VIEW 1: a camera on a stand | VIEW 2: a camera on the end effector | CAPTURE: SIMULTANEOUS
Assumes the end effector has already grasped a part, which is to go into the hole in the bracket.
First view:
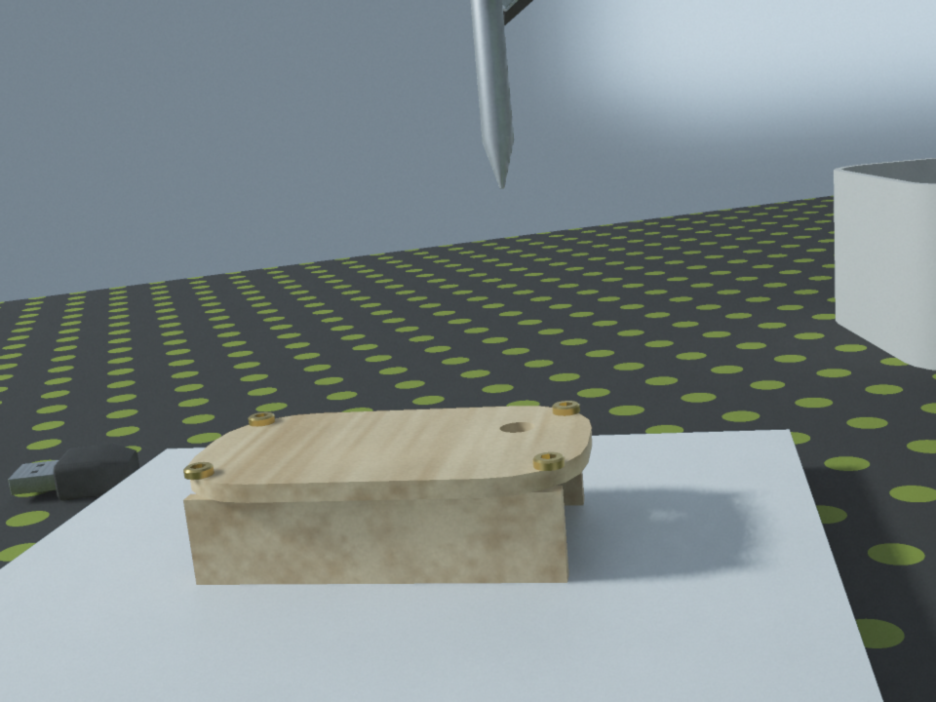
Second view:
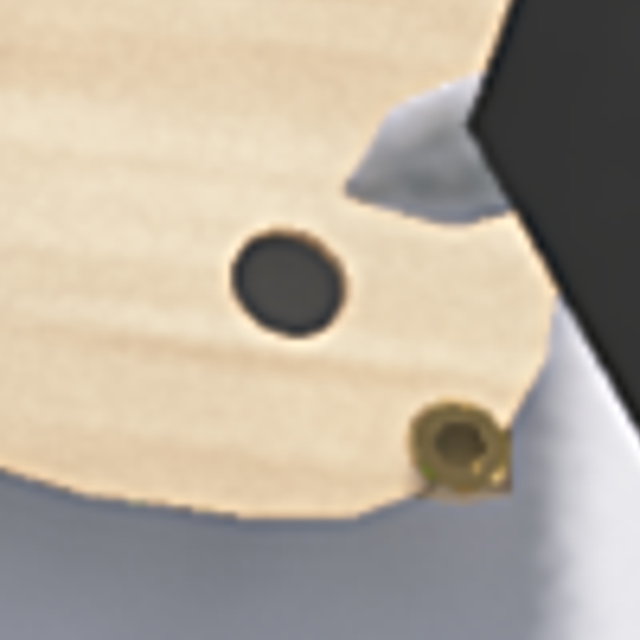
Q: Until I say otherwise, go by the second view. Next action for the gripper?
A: Swing the part's back end 18° left, pivoting on its tip. Move the part 2.3 mm right and 0.8 mm up in the image. Then push it straight in.
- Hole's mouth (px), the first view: [517, 427]
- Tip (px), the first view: [502, 188]
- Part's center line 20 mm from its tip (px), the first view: [492, 76]
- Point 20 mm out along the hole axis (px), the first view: [508, 321]
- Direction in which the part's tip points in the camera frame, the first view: [0.08, 0.99, -0.08]
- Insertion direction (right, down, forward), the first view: [0.09, 0.97, 0.23]
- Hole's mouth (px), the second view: [289, 282]
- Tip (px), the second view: [350, 191]
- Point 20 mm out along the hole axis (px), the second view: [332, 240]
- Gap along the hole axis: 44.0 mm
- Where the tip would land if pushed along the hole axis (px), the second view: [250, 297]
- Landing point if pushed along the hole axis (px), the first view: [521, 430]
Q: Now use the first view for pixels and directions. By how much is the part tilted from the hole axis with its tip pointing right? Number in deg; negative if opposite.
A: 0
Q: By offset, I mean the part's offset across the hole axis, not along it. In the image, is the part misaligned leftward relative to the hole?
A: No
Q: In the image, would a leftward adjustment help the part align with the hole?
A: Yes
